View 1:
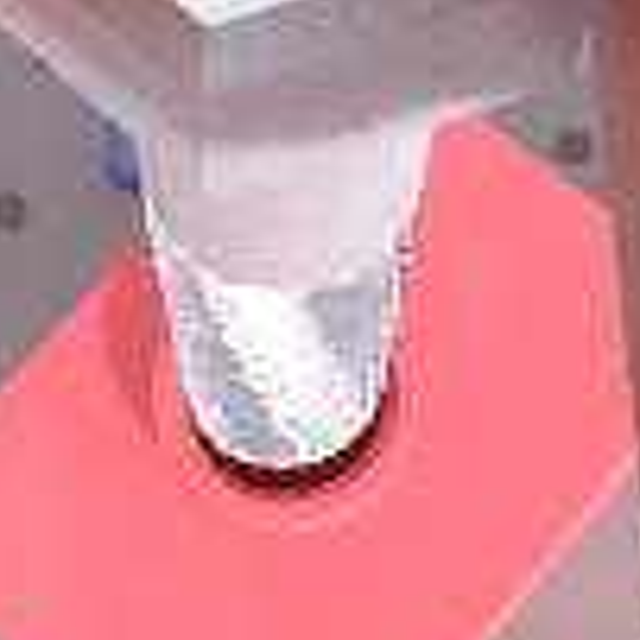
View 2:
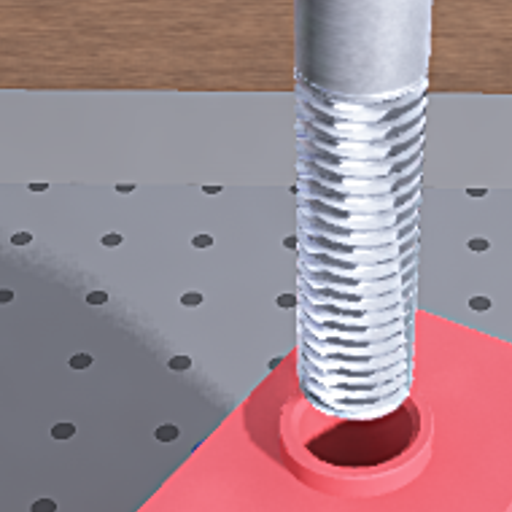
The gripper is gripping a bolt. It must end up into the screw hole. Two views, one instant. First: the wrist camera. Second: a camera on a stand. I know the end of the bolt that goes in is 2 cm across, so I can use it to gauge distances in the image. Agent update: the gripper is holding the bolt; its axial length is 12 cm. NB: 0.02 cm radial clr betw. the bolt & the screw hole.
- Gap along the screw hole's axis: 8.8 mm
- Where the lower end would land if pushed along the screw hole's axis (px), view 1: [284, 391]
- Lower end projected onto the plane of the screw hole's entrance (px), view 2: [355, 421]
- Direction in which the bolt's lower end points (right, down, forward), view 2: [-0.01, 0.73, 0.68]
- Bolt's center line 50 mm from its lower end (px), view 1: [282, 211]
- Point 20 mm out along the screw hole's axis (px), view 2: [354, 335]
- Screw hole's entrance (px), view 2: [355, 421]
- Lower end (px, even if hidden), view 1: [282, 370]
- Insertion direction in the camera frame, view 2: [0.02, 0.73, 0.68]
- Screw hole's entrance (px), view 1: [284, 392]
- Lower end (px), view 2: [354, 384]
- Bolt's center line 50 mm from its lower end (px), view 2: [360, 137]
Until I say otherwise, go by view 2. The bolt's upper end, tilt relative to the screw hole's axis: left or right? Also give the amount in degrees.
Right, 2 degrees
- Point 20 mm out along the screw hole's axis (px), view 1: [278, 344]
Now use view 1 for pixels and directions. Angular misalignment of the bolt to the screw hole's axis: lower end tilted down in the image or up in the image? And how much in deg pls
0 degrees
